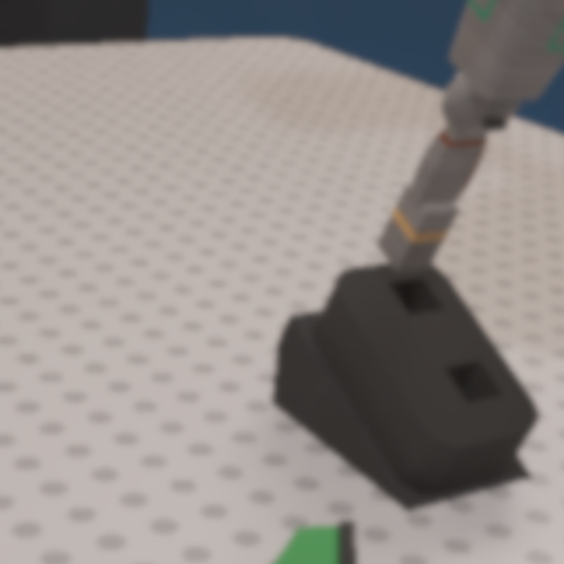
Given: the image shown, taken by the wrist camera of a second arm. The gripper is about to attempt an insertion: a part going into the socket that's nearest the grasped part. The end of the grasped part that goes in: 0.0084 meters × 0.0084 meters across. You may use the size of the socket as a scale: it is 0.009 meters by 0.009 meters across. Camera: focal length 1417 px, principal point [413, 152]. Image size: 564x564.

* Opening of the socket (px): [416, 296]
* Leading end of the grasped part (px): [402, 257]
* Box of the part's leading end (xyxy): [377, 243, 427, 273]
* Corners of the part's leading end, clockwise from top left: [377, 246], [408, 243], [427, 269], [395, 273]
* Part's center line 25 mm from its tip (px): [449, 163]
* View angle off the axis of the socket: 51 degrees
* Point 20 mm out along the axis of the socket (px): [453, 225]
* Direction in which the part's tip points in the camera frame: [-0.37, 0.77, 0.52]
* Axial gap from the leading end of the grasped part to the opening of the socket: 6.3 mm
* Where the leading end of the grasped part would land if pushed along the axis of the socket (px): [391, 279]
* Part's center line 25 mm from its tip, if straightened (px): [448, 166]

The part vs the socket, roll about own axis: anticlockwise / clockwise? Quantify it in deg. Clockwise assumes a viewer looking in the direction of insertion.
Can't tell exactly from this view: somewhere between 14 degrees clockwise and 18 degrees anticlockwise. A closer look or another angle would help.

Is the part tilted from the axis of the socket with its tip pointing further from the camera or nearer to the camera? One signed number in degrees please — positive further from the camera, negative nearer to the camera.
-3

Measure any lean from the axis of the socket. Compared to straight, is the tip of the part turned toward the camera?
Yes
